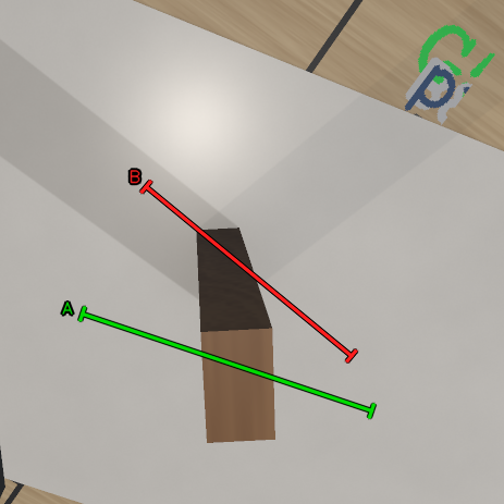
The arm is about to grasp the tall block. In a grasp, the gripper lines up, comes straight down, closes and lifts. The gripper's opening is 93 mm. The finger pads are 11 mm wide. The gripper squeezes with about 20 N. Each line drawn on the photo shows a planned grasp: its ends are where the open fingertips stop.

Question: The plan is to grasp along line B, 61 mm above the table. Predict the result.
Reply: It slips out as the fingers close.
